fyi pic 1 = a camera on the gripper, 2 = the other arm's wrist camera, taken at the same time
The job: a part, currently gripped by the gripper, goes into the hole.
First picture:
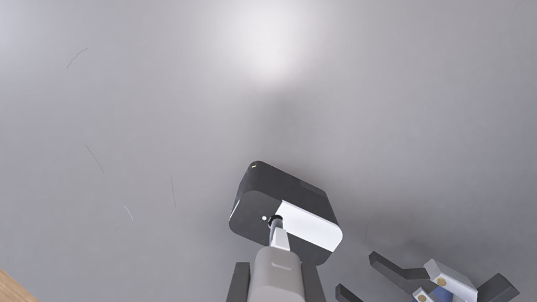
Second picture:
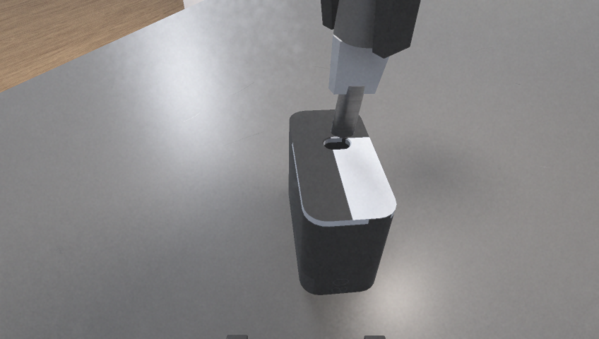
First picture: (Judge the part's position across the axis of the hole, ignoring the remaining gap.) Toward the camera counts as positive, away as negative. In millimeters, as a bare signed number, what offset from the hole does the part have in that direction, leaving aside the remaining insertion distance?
1.3
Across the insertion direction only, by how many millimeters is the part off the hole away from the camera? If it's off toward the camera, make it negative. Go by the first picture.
-1.3 mm
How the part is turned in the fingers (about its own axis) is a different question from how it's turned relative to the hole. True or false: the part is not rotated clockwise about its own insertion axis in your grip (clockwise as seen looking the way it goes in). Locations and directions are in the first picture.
False
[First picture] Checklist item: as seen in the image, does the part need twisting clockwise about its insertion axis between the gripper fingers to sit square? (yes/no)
No
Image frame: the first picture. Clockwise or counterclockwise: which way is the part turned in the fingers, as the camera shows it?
clockwise
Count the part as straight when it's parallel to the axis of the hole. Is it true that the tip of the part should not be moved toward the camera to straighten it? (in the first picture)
No
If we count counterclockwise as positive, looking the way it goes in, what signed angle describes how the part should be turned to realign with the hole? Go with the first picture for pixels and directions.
-12°
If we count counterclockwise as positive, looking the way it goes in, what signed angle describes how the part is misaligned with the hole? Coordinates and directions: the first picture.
12°
